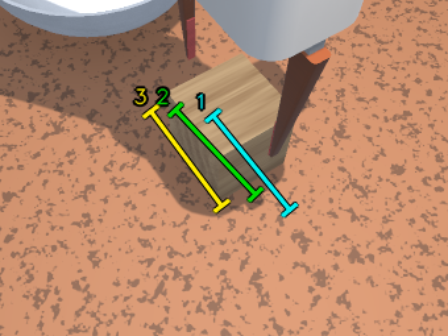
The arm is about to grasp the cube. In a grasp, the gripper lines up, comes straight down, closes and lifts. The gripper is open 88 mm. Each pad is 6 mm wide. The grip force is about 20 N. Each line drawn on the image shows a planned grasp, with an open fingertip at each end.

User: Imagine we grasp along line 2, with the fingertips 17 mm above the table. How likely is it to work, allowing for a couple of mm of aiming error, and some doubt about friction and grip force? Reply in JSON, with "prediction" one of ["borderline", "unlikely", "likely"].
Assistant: {"prediction": "likely"}
